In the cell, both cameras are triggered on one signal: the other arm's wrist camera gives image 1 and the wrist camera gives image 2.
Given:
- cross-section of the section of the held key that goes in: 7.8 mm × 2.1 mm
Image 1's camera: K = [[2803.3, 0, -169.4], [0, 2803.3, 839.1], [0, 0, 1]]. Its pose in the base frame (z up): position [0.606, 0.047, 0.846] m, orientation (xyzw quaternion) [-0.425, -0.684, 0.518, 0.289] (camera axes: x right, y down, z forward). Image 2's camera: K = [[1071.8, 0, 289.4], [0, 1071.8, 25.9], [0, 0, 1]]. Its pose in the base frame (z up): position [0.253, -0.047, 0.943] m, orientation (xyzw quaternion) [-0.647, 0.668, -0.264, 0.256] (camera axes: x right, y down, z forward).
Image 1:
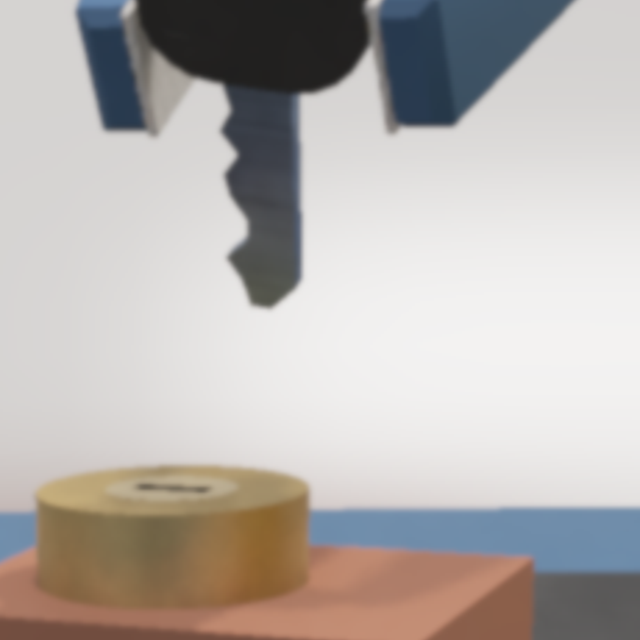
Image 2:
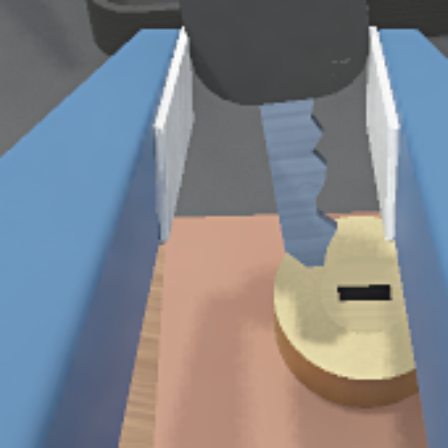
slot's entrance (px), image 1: (171, 488)
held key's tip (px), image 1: (264, 302)
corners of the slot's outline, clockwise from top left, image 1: (129, 489), (139, 484), (213, 488), (204, 492)
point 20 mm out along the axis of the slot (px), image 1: (169, 293)
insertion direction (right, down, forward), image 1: [0.04, 0.95, 0.30]
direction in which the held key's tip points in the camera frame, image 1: [0.13, 0.70, 0.70]
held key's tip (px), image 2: (315, 262)
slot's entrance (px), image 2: (364, 293)
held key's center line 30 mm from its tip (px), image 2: (283, 64)
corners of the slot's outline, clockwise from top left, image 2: (337, 286), (390, 284), (392, 299), (338, 301)
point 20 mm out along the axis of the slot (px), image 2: (371, 222)
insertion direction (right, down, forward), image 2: [0.00, 0.68, 0.73]
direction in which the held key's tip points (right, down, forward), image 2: [0.15, 0.93, 0.34]
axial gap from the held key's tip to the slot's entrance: 18.5 mm
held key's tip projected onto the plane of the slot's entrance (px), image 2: (313, 326)
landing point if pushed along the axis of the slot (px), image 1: (264, 483)
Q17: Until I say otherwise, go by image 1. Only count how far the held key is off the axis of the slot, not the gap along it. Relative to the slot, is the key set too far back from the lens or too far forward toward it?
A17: Too far back from the lens, 2.1 mm.
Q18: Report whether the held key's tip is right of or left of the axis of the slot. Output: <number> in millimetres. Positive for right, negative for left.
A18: +9.6
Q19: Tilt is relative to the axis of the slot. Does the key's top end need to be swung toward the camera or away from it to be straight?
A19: The top end needs to be swung away from the camera.
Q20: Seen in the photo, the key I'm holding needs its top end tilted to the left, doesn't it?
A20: No
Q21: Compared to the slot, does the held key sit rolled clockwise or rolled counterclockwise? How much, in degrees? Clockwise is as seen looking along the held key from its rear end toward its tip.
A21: clockwise, 2°
